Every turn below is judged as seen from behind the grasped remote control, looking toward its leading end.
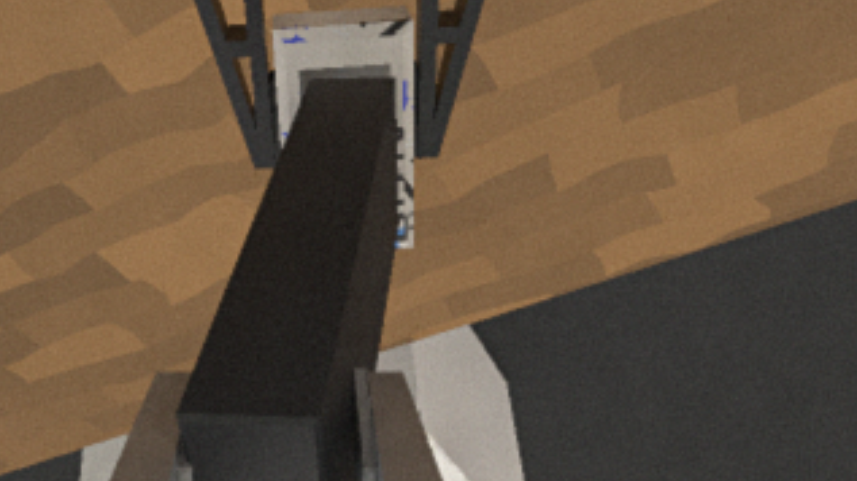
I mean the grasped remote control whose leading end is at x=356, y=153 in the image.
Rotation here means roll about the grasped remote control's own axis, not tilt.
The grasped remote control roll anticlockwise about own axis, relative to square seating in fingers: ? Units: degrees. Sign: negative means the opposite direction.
5
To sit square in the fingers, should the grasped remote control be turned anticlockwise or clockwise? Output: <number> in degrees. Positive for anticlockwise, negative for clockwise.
-5
